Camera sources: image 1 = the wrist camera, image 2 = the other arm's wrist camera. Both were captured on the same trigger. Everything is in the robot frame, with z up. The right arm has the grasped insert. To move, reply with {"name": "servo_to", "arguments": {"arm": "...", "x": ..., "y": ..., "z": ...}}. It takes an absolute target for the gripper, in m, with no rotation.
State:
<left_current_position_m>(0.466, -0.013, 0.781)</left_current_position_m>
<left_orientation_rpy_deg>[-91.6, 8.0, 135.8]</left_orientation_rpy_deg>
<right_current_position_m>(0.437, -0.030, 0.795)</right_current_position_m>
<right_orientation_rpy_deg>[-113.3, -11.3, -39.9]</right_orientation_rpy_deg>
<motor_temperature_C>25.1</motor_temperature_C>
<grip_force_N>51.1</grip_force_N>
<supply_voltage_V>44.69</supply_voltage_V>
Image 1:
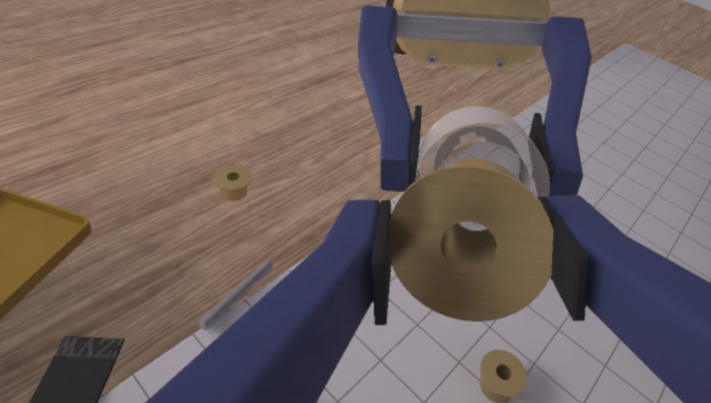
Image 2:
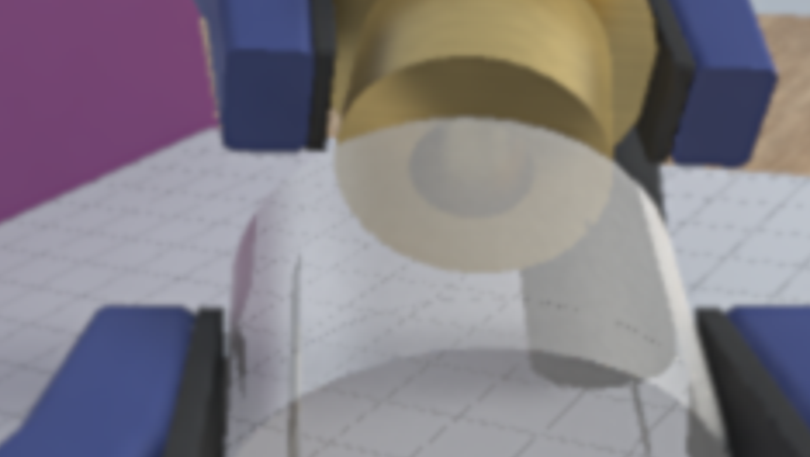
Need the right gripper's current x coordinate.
0.437 m
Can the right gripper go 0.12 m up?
{"name": "servo_to", "arguments": {"arm": "right", "x": 0.437, "y": -0.030, "z": 0.915}}
